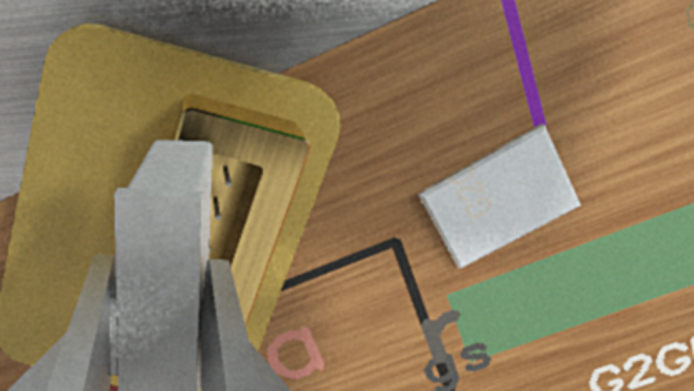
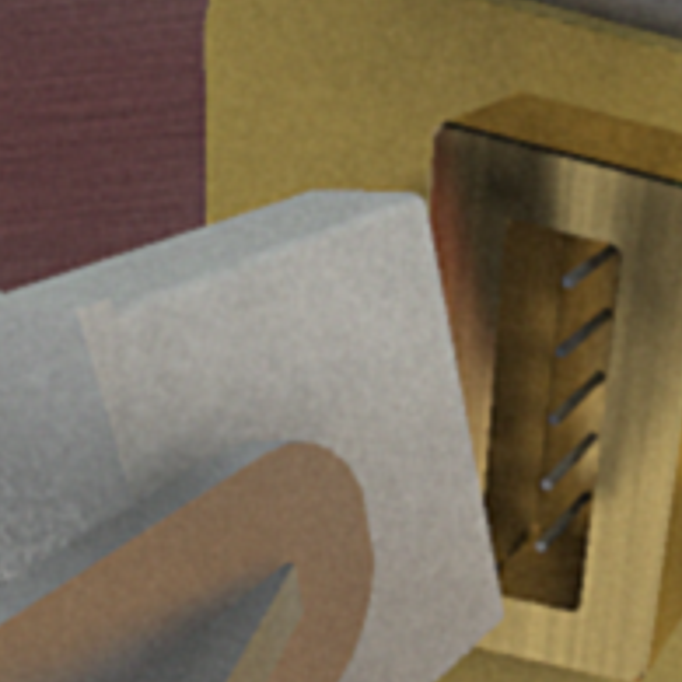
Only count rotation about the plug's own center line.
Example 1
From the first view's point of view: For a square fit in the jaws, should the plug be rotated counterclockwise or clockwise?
Clockwise
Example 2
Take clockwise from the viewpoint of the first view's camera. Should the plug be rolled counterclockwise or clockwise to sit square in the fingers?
Clockwise
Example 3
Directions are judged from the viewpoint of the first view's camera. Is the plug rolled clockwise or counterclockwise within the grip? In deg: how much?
Counterclockwise, 2 degrees
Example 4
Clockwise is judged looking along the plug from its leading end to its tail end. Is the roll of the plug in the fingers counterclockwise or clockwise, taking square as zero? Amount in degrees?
Clockwise, 2 degrees
